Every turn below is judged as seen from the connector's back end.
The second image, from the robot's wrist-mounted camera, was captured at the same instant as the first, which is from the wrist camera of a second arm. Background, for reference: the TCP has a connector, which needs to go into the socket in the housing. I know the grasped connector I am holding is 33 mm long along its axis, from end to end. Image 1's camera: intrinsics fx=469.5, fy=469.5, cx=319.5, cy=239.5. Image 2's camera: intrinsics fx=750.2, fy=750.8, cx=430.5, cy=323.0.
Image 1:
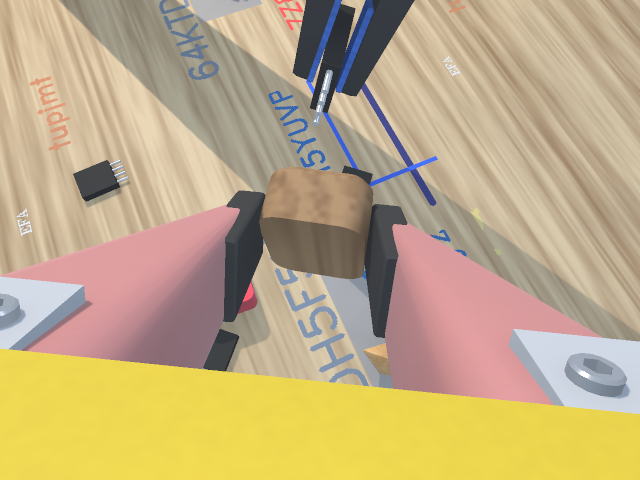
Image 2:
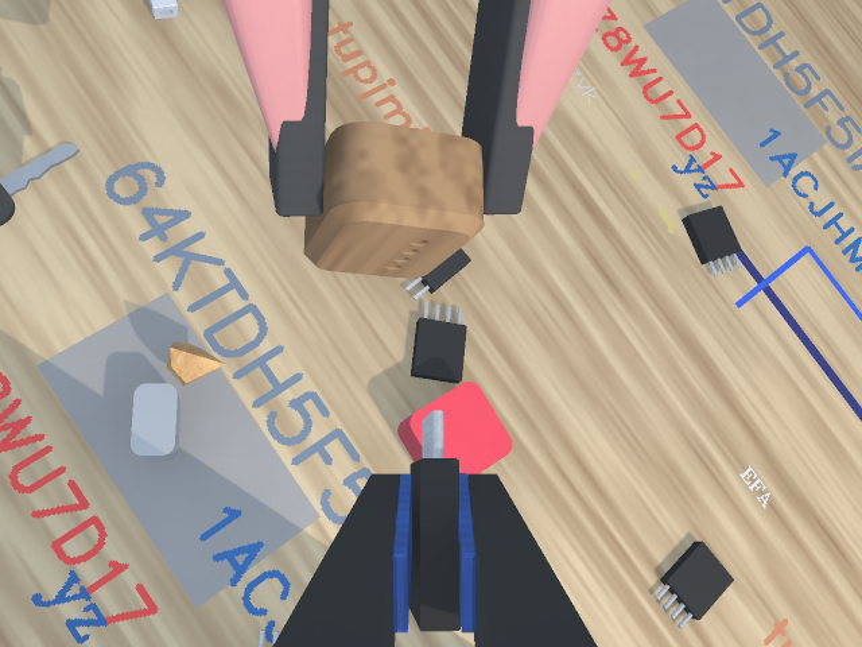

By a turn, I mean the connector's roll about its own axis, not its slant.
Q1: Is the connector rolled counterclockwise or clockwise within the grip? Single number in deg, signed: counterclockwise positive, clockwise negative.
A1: -6
